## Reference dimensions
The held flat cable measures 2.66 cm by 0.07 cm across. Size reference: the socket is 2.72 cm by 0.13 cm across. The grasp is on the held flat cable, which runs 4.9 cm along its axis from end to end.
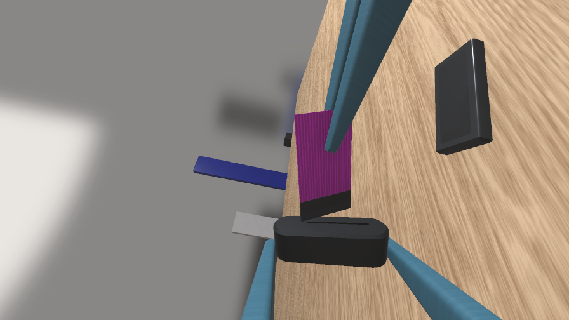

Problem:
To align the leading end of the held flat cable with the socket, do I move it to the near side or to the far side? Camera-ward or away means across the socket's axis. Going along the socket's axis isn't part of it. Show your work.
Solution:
Leading end at [326, 214], socket at [337, 222]
Gap along the axis ≈ 1.2 mm
Pushed straight in, it lands at [326, 216]
Its miss has a component of 5.7 px to the far side
Scale that way ≈ 1.23 px/mm
Offset = 5.7 / 1.23 = 4.6 mm
Final answer: Near side

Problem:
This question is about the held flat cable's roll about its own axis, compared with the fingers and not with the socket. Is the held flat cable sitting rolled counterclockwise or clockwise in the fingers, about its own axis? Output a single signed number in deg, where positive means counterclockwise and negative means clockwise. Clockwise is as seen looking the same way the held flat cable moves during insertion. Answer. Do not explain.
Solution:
-4

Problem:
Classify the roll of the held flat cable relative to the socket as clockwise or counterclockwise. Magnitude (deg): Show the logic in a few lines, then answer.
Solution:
Across its leading end, its midline runs from [301, 221] to [349, 207]
Matched to the socket, that would run from [299, 213] to [354, 215]
So it's rolled about 29° counterclockwise
Final answer: Counterclockwise, 29 degrees
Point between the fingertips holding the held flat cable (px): [325, 150]
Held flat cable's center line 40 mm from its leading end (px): [324, 132]
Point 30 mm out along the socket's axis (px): [337, 161]
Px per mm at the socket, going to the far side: 1.3
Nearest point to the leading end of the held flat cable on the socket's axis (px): [337, 220]
